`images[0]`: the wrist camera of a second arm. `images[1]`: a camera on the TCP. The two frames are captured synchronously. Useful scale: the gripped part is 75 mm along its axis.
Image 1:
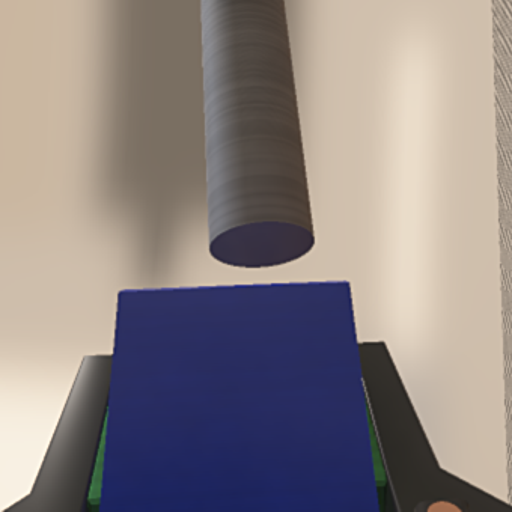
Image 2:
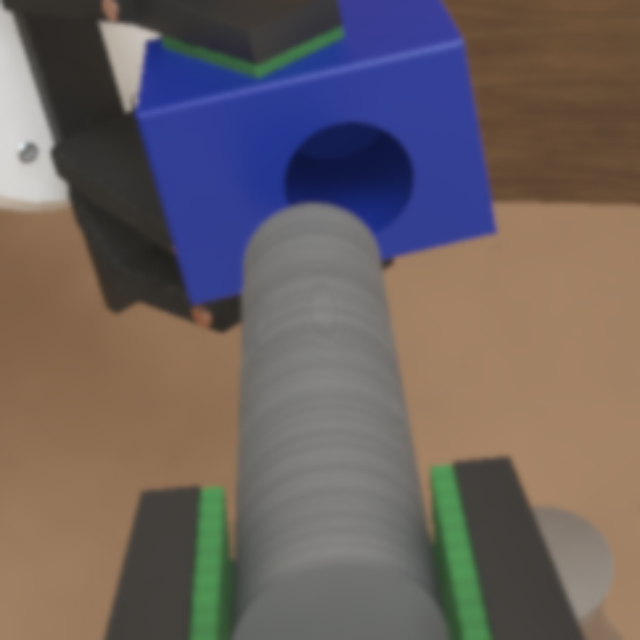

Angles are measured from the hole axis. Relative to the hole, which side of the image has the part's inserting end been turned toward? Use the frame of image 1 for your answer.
Right

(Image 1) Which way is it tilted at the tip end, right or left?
right

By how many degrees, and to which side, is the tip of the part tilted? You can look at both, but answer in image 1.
2° to the right

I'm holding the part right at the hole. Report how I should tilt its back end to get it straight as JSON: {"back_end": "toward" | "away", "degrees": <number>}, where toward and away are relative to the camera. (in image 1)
{"back_end": "away", "degrees": 2}

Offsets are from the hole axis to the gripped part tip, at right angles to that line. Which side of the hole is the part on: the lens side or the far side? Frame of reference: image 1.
the lens side

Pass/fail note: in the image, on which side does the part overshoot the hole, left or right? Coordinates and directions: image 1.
Right
